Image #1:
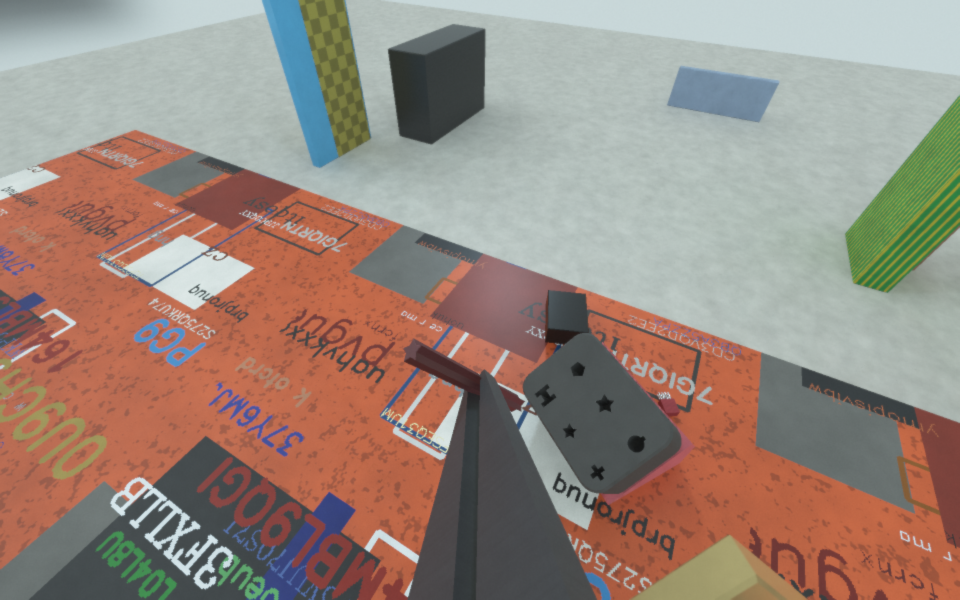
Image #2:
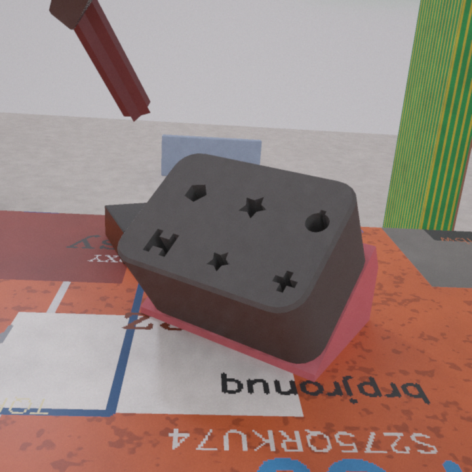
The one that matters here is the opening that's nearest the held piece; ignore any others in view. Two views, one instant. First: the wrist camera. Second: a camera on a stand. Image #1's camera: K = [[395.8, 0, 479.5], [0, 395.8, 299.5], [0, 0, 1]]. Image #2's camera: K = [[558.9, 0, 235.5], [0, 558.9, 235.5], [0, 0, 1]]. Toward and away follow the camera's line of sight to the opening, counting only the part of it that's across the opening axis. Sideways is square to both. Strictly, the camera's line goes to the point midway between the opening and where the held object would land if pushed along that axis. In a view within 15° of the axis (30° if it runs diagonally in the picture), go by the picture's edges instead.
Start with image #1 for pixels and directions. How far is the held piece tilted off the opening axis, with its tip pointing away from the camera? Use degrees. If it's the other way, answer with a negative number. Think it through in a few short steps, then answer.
Tip at (517, 404)
50 mm back along its center line: (461, 375)
If it were straight, that would be at (464, 381)
The difference has a component of 5.1 px further from the camera
At about 1.95 px/mm, that's 5.1 / 1.95 = 2.6 mm
Its back end leans asin(2.6 / 50) = 3° that way, so its tip points nearer to the camera
So: -3
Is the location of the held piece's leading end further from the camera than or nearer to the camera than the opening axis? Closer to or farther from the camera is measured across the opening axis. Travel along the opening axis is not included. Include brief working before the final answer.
Image #1: tip at (517, 404), opening at (569, 431)
Image #2: tip at (138, 111), opening at (218, 260)
Let g be the gap along the axis, d the offset away from image #1's camera, and s the offset downward in image #1
s ≈ -2.7 mm
In image #1 it looks 28.0 mm out along the axis: 0.34 g + 0.94 d + 0.01 s = 28.0
In image #2 it looks 49.3 mm out along the axis: 0.64 g + 0.23 d - 0.73 s = 49.3
Solving: g = 72.7 mm, d = 3.5 mm
So: Further
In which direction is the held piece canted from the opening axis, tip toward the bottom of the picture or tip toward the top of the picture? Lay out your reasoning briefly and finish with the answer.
Tip at (517, 404)
50 mm back along its center line: (461, 375)
If it were straight, that would be at (464, 381)
The difference has a component of 4.2 px toward the top of the picture
At about 2.47 px/mm, that's 4.2 / 2.47 = 1.7 mm
Its back end leans asin(1.7 / 50) = 2° that way, so its tip points toward the bottom of the picture
So: Down
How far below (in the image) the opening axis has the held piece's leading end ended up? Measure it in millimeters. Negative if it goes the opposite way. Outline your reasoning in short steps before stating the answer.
Tip at (517, 404), opening at (569, 431)
Gap along the axis ≈ 72.8 mm
Pushed straight in, it lands at (566, 425)
Its miss has a component of 4.2 px toward the top of the picture
Scale that way ≈ 1.59 px/mm
Offset = 4.2 / 1.59 = 2.6 mm
So: -2.6
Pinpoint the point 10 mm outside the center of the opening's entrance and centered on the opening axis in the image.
(564, 429)
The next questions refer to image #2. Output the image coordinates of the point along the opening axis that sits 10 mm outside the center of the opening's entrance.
(211, 245)
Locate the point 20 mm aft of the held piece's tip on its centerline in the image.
(106, 53)
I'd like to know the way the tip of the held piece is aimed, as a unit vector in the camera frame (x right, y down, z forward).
[0.31, 0.62, 0.72]
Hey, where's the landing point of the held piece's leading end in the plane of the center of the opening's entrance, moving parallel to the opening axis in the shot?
(210, 257)
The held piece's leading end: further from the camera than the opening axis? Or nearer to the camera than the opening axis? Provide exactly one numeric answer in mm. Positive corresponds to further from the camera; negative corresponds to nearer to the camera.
+3.5
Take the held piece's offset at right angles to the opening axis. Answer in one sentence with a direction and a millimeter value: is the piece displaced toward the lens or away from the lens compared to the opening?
It is displaced 3.5 mm away from the lens.
